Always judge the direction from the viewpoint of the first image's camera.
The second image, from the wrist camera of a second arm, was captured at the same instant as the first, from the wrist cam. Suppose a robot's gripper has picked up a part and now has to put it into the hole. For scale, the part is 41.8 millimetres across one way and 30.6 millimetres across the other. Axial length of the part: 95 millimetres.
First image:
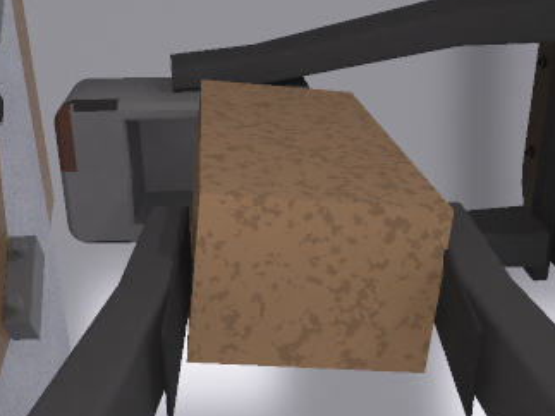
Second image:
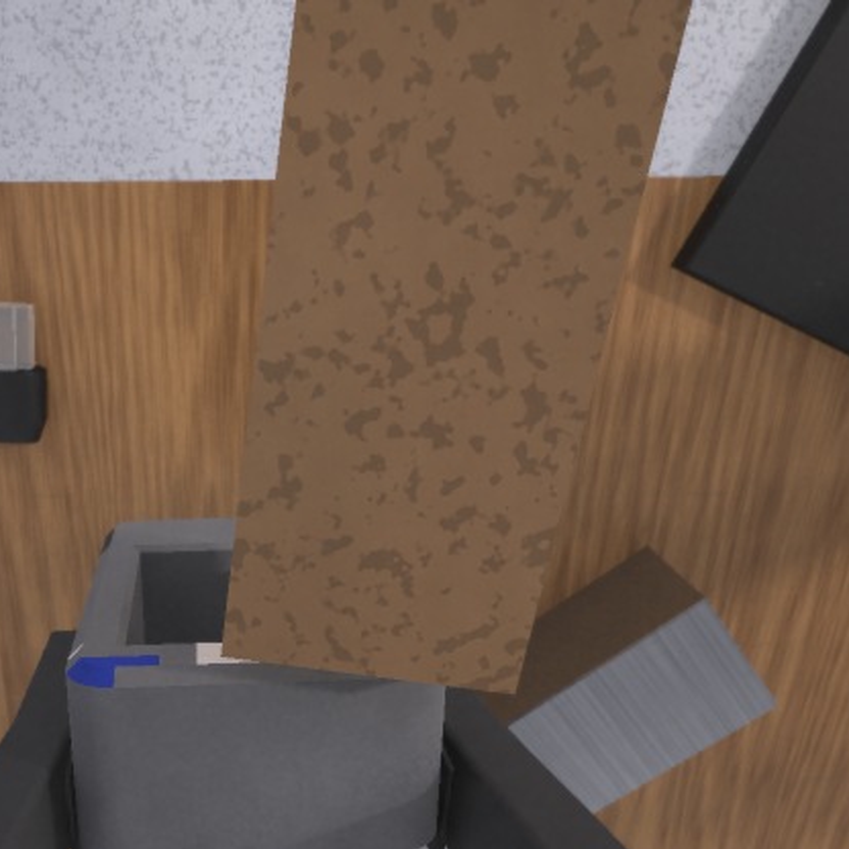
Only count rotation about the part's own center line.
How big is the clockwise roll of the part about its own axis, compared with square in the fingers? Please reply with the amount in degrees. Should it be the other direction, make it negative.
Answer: 6

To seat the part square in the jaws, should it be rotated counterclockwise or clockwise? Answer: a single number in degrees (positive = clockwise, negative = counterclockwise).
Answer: -6

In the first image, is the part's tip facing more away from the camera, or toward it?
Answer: Away
